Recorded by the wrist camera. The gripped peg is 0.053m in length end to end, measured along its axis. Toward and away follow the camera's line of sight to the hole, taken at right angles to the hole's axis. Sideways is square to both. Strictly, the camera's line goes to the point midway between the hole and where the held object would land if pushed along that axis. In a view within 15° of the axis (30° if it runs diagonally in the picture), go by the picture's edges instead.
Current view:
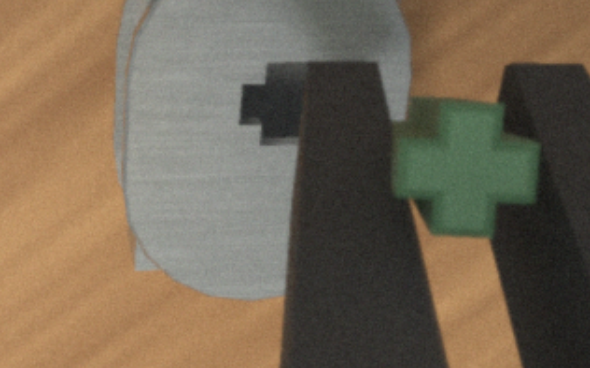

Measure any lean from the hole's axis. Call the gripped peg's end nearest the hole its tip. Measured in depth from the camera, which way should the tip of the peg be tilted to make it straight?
Toward the camera
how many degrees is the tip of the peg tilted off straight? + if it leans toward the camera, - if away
-25.7°
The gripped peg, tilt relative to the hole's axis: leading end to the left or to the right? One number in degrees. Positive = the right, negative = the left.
0.5
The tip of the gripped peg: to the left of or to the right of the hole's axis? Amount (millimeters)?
right, 10.6 mm
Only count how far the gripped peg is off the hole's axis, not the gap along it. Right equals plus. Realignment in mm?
-10.6 mm
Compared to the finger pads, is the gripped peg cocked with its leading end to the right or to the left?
right
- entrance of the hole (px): (284, 104)
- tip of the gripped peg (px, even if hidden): (426, 141)
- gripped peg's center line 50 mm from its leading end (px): (463, 168)
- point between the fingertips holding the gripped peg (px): (427, 122)
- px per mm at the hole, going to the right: 9.4
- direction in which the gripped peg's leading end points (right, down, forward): [0.21, -0.15, 0.97]
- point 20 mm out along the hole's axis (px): (323, 182)
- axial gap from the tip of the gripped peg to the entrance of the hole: 13.7 mm
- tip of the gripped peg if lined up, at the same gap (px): (310, 156)
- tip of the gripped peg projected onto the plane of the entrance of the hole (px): (392, 90)
